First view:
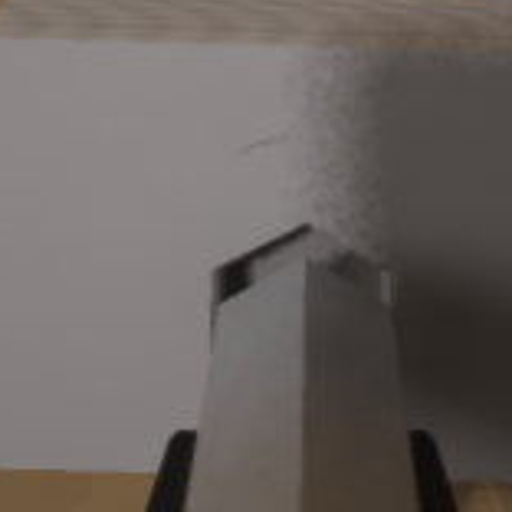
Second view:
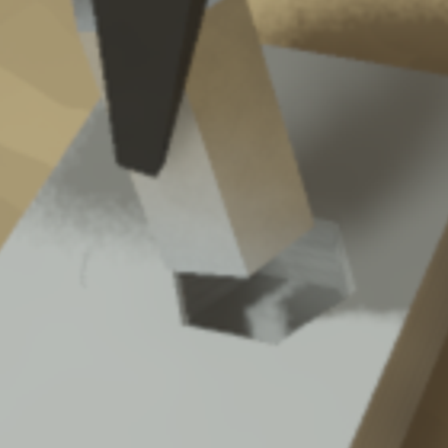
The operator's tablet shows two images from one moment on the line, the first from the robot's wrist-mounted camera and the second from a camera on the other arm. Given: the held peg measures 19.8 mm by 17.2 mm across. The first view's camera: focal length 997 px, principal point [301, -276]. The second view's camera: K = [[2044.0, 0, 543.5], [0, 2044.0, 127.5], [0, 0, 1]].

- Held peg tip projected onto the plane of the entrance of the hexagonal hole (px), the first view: [304, 300]
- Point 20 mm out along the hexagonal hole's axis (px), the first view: [303, 484]
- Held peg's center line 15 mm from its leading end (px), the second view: [200, 121]
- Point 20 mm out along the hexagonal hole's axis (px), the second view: [242, 146]
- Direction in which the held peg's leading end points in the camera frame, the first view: [0.01, 0.01, 1.00]
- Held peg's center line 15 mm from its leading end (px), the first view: [303, 465]
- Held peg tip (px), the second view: [233, 219]

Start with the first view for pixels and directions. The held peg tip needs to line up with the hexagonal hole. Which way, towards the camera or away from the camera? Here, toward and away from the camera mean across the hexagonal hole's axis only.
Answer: Away

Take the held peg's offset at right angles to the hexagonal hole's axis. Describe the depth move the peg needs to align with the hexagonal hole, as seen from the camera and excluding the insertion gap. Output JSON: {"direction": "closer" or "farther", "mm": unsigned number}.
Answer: {"direction": "farther", "mm": 2.5}
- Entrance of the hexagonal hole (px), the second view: [261, 272]

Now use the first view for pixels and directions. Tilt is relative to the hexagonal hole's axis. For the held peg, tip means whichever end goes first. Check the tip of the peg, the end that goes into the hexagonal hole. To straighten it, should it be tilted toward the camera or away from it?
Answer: Toward the camera

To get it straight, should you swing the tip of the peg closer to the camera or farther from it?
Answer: closer
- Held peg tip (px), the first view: [304, 355]
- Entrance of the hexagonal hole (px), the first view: [303, 322]
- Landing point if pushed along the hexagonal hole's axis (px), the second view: [241, 268]

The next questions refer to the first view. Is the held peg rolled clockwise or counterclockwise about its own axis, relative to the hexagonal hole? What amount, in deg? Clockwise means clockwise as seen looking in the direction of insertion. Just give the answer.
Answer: Counterclockwise, 2°

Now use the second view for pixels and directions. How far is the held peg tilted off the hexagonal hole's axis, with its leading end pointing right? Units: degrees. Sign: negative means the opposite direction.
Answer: 7

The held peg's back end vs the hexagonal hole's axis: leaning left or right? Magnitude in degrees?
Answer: Left, 7°
